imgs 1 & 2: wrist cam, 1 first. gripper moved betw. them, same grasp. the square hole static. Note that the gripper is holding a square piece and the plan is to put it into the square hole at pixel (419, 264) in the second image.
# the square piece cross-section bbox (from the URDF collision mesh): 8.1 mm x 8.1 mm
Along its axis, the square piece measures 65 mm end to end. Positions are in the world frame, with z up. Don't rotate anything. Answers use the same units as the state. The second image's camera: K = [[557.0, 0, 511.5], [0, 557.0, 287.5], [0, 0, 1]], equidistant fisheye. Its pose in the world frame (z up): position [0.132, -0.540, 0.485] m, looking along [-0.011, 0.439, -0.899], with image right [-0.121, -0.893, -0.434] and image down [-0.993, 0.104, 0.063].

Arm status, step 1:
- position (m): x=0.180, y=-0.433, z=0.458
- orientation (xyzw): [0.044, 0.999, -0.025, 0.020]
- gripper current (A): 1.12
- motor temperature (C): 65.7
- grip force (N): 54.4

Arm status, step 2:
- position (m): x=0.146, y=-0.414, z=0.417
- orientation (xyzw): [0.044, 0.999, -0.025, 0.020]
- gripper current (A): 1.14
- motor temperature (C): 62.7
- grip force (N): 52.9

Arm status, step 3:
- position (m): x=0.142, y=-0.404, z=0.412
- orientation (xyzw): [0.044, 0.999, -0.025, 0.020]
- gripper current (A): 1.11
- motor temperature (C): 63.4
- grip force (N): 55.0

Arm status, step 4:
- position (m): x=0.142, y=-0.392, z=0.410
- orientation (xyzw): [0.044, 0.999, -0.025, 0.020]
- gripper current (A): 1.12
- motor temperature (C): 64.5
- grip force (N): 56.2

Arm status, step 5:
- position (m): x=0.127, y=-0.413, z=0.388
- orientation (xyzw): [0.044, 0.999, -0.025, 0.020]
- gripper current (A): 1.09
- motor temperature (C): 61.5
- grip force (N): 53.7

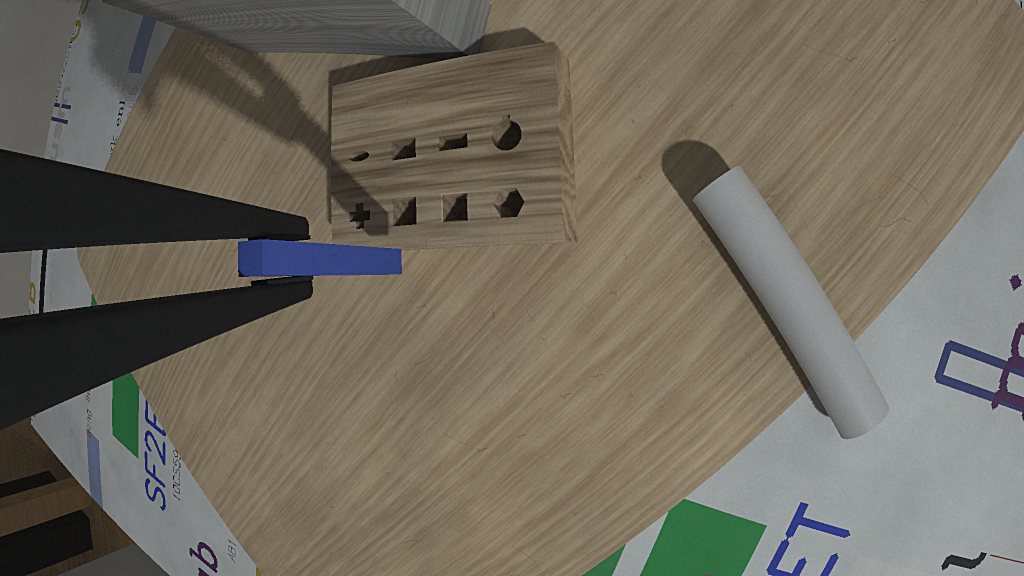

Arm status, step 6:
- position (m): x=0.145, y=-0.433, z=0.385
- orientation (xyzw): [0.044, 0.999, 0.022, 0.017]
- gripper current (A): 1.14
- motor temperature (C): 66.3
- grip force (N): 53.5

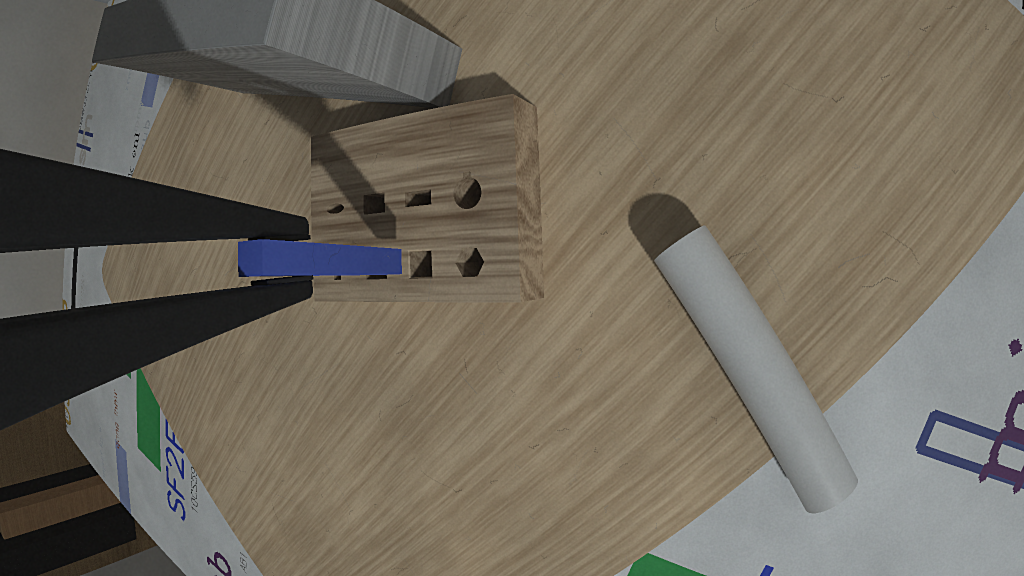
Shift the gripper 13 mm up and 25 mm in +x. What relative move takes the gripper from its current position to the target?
x=0.025, y=0.000, z=0.013
